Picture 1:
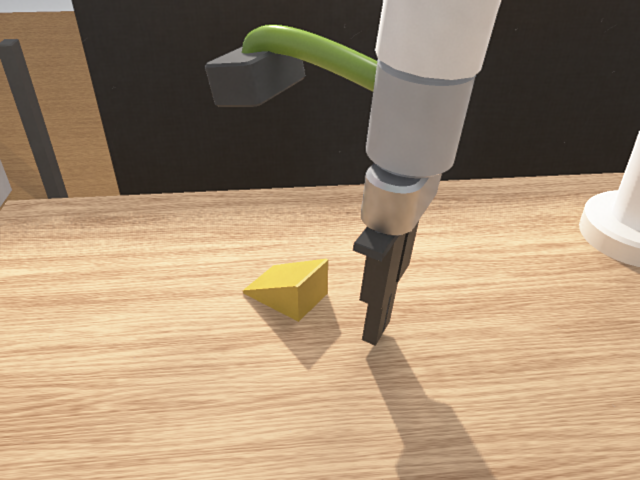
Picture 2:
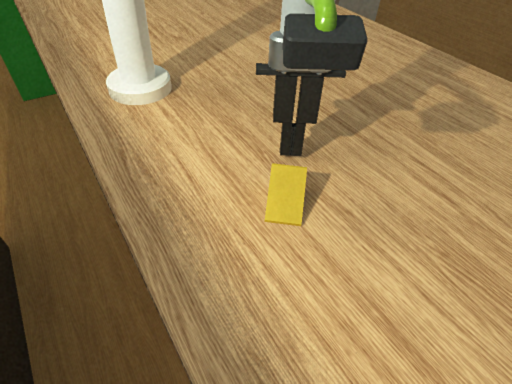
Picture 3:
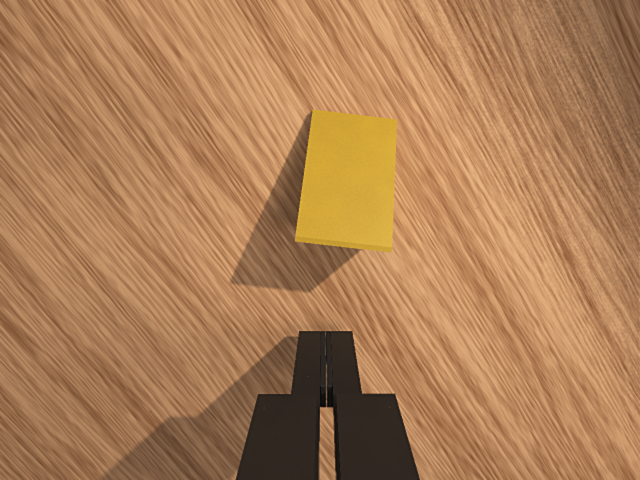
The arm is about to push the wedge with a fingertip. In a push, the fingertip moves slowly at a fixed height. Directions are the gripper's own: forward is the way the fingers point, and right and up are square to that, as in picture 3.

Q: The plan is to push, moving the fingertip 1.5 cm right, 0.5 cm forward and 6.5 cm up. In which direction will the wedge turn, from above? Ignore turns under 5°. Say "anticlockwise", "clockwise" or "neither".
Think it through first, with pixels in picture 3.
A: The push goes from (325, 339) to (358, 203).
In picture 3, it goes mostly up.
The center of mass is at (346, 193).
The push's line passes right of the center of mass.
Pushing up, right of the center of mass, turns it counterclockwise.
Answer: anticlockwise
